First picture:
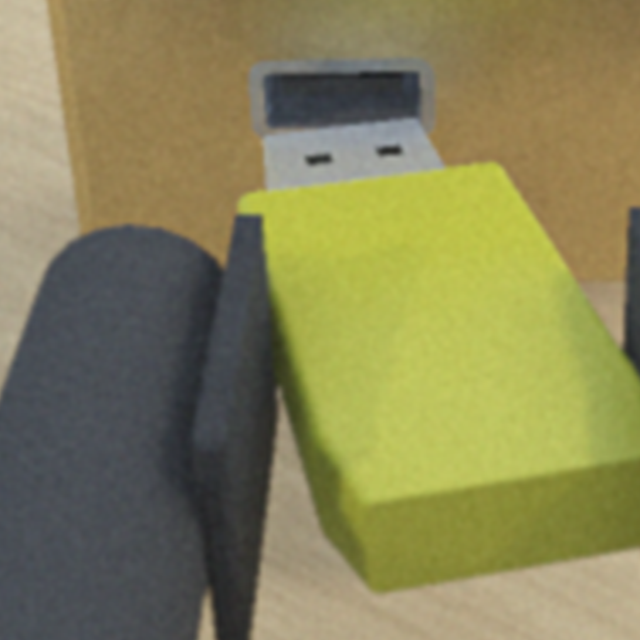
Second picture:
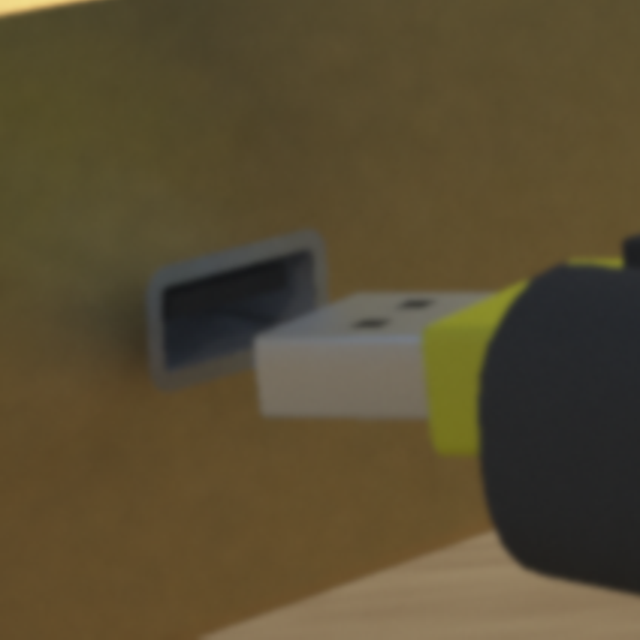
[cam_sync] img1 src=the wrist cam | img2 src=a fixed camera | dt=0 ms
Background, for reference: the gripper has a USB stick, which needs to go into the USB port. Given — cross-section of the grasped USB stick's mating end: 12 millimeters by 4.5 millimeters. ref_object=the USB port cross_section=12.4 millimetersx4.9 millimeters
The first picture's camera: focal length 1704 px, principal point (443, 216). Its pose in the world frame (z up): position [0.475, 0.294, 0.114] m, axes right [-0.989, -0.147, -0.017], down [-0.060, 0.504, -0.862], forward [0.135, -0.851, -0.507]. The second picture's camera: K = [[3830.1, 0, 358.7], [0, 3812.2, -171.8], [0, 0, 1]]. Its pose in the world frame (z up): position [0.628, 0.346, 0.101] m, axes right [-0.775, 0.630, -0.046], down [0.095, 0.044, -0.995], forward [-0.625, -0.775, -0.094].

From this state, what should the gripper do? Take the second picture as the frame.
Swing the USB stick's tail end 8° down in the image and 12° closer to the camera, pivoting on its leading end. Move the USB stick 0.0018 m up in the image and 0.0006 m closer to the camera. Then slide it straight in.

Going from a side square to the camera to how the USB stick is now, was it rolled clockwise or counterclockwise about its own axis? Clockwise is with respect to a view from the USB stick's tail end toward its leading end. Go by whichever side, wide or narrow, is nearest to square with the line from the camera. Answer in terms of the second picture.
Counterclockwise
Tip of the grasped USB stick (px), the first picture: (341, 152)
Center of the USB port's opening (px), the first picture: (342, 100)
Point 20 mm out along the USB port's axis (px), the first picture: (330, 230)
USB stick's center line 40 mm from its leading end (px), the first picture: (472, 432)
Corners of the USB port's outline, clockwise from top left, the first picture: (262, 73), (420, 70), (421, 126), (266, 128)
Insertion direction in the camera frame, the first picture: [-0.01, -0.51, 0.86]
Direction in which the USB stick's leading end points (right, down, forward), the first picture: [-0.24, -0.43, 0.87]
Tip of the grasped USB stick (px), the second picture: (308, 353)
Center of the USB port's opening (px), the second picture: (239, 309)
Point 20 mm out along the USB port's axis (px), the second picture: (513, 351)
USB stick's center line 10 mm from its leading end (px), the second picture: (468, 354)
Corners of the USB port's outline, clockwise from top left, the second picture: (159, 287), (312, 246), (316, 330), (164, 374)
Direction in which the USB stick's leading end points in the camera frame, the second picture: [-0.87, 0.06, 0.49]
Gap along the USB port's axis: 0.0051 m
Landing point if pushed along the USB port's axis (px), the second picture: (242, 342)
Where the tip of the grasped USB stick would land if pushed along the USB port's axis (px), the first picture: (344, 121)

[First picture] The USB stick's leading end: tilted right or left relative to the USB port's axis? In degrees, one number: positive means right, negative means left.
-13

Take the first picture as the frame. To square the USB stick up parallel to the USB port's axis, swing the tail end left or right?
Left
